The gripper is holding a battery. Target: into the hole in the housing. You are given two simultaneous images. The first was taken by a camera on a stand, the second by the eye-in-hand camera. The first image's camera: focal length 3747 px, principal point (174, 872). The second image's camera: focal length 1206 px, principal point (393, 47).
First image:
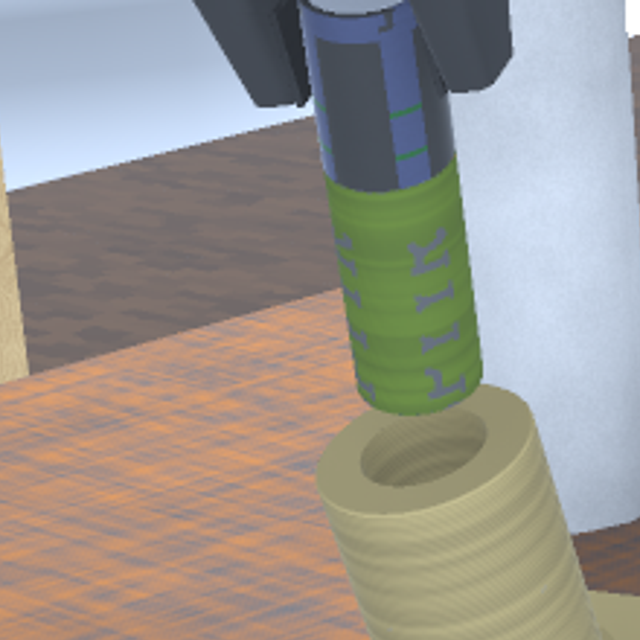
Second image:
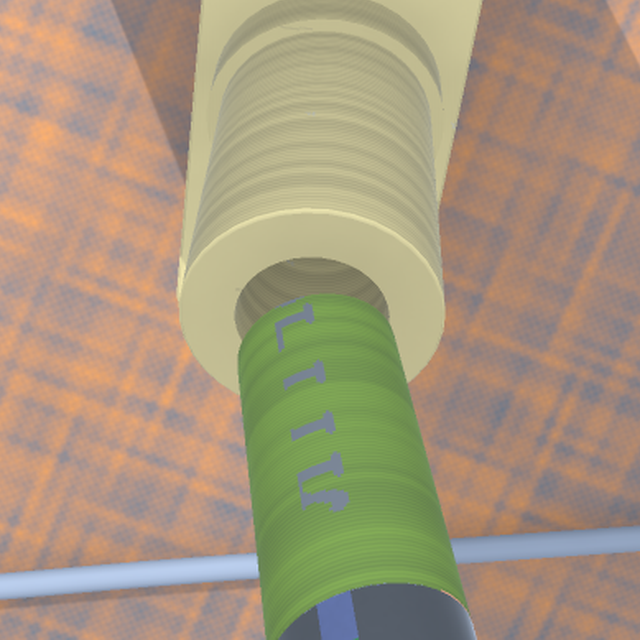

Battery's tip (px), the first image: (420, 379)
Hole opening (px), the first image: (423, 447)
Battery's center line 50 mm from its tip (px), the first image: (378, 77)
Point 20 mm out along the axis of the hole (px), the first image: (385, 332)
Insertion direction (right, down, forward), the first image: [0.31, 0.75, 0.59]
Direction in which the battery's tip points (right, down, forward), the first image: [0.16, 0.72, 0.67]
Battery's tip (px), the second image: (316, 353)
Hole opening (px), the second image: (312, 318)
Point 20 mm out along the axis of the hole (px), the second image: (303, 443)
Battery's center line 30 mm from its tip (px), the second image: (358, 576)
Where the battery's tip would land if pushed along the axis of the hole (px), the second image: (320, 298)
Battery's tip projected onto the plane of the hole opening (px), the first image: (438, 433)

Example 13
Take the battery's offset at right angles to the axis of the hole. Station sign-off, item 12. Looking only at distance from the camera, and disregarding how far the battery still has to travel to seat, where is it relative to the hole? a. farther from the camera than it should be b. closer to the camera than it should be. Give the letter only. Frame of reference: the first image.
a

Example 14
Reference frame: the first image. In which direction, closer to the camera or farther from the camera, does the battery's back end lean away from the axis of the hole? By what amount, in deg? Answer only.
Closer, 6 deg

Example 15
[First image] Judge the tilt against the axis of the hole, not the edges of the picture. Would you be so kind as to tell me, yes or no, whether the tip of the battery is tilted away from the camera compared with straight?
Yes

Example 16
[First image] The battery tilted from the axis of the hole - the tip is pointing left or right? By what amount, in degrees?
Left, 8 deg

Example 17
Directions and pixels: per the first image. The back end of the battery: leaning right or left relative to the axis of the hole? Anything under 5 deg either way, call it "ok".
Right
